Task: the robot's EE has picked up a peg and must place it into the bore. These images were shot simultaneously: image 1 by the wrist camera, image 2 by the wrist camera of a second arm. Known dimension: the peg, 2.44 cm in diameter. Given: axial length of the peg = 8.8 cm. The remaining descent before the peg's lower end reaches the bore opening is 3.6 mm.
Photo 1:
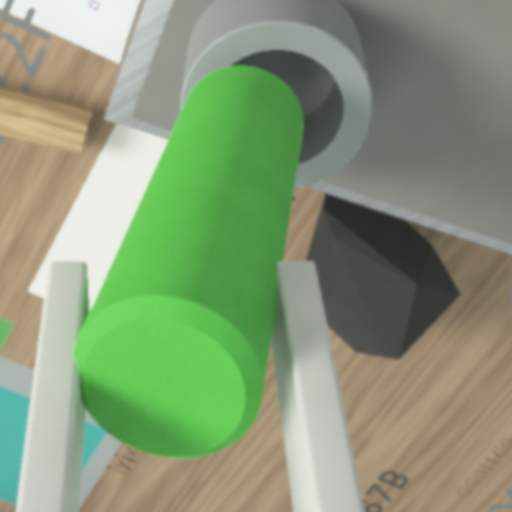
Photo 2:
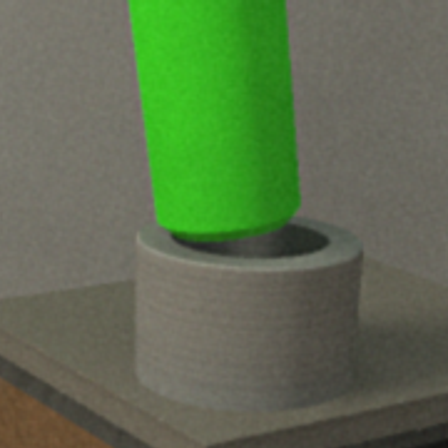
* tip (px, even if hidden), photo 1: (243,119)
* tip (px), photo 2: (230,223)
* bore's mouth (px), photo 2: (250,237)
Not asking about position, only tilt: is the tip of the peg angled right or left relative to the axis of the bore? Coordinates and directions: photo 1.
right
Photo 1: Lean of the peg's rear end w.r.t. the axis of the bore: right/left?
left
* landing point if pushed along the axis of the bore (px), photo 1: (243,110)
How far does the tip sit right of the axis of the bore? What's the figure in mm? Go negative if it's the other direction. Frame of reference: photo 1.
-6.6
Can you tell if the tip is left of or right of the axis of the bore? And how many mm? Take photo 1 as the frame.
left, 6.6 mm
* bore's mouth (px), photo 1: (276,110)
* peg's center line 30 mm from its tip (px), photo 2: (210,29)
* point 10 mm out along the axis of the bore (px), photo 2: (252,177)
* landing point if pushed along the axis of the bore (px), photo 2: (229,245)
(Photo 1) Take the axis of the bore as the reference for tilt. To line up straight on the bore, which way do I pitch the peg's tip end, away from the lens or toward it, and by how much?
Toward the lens, 6°
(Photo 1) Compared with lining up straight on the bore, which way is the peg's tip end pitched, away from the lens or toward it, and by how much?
Away from the lens, 6°
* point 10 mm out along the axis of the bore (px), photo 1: (277,134)
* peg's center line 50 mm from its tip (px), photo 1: (207,239)
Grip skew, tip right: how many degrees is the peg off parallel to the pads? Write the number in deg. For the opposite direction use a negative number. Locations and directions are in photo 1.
+11
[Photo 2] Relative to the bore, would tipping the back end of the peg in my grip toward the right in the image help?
Yes
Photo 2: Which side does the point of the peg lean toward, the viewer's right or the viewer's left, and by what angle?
The viewer's right, 8°
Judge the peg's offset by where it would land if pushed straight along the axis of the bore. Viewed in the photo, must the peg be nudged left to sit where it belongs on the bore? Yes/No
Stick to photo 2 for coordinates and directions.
No
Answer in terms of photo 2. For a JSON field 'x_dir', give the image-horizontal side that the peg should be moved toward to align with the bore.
right
